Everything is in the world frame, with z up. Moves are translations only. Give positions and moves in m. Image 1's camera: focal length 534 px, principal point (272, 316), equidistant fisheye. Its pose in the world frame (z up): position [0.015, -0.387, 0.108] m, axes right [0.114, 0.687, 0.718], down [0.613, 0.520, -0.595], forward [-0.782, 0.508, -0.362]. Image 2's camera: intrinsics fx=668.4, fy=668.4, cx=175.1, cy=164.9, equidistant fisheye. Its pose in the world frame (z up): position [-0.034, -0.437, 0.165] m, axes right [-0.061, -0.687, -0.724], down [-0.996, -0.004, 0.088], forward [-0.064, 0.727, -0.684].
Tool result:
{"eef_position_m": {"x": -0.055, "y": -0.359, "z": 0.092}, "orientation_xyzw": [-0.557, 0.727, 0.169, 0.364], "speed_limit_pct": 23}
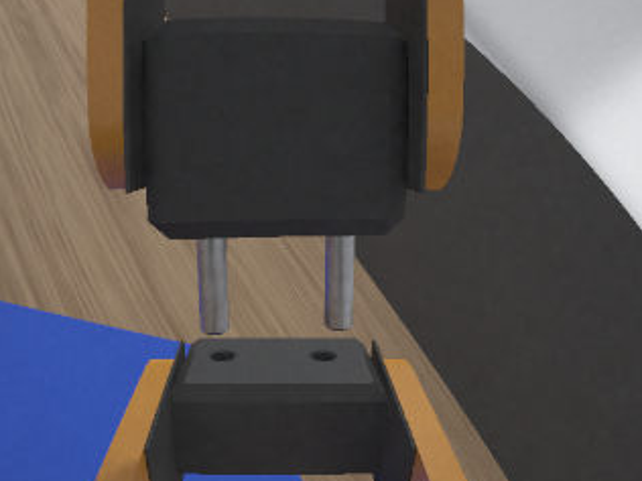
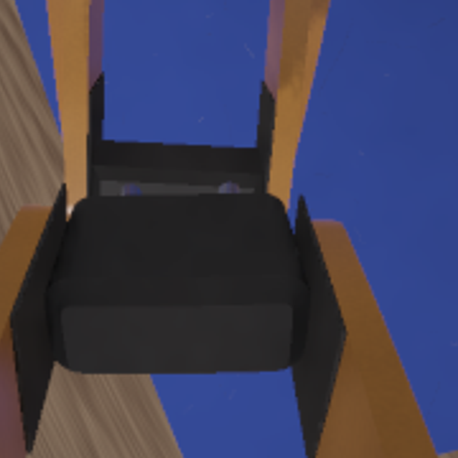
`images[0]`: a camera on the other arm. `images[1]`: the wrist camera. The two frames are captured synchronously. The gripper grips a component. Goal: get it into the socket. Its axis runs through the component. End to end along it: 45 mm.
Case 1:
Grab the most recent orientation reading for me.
[-0.557, 0.727, 0.169, 0.364]
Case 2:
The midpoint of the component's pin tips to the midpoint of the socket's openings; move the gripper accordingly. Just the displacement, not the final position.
{"x": -0.011, "y": 0.012, "z": -0.010}
